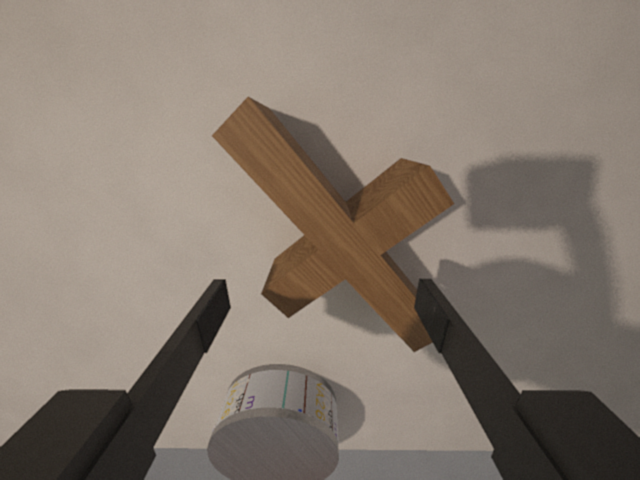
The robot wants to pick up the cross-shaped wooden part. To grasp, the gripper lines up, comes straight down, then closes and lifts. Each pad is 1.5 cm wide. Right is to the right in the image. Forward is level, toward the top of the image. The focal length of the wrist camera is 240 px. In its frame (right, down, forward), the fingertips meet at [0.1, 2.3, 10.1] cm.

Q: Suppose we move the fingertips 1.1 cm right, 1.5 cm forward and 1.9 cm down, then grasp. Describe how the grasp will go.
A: It's held firmly, and lifts cleanly.

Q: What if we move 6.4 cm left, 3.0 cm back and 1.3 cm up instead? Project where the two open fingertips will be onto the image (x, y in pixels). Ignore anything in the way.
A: [76, 369] and [262, 369]

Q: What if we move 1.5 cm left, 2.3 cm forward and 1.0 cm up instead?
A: [165, 254] and [393, 253]
